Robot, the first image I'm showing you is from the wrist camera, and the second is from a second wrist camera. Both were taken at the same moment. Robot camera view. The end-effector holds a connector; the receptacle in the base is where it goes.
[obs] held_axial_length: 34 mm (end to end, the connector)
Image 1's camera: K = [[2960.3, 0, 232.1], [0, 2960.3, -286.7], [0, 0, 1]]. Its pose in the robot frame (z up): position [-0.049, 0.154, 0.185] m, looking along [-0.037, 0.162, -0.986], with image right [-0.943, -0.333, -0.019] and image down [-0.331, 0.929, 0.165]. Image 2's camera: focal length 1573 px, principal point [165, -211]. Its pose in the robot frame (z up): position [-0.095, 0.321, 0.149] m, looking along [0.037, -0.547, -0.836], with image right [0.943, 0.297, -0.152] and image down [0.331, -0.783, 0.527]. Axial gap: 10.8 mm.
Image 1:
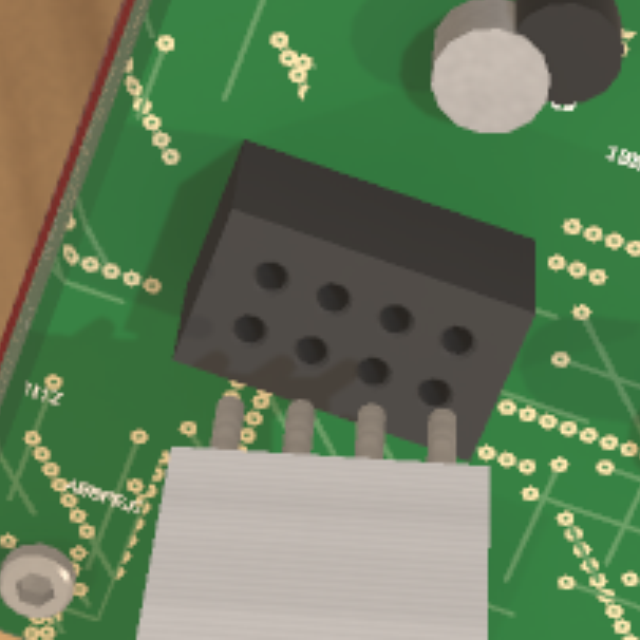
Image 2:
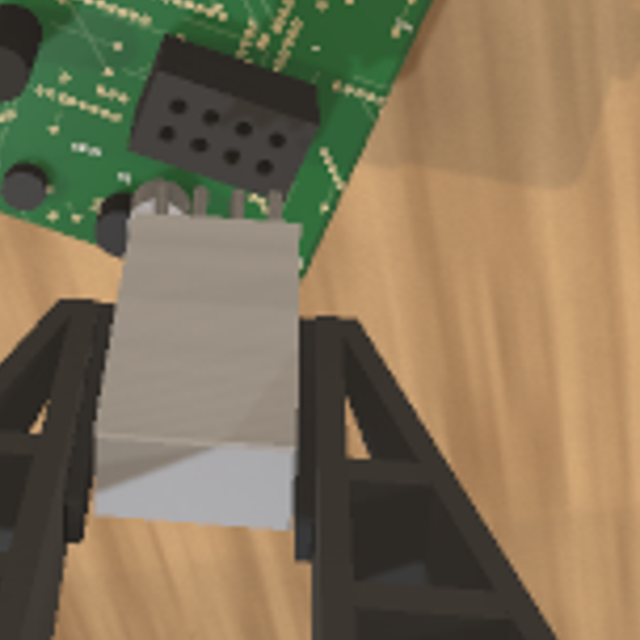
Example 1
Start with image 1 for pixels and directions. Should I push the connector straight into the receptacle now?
Not yet. Turn the connector 18° clockwise, as seen from its tail end. Move the connector 0.7 mm further from the camera. Then slide it straight in.
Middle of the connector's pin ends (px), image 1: [335, 443]
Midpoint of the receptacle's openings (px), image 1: [352, 337]
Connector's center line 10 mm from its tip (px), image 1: [323, 568]
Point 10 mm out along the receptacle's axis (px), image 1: [342, 446]
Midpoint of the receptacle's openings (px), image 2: [222, 138]
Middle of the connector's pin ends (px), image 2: [219, 209]
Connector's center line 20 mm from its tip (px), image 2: [205, 355]
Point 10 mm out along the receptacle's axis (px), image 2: [216, 197]
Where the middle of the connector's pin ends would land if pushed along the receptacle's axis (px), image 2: [225, 144]
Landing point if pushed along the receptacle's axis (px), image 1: [346, 324]

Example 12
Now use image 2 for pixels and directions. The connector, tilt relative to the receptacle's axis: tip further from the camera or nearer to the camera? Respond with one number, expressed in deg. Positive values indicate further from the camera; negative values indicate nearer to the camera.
0
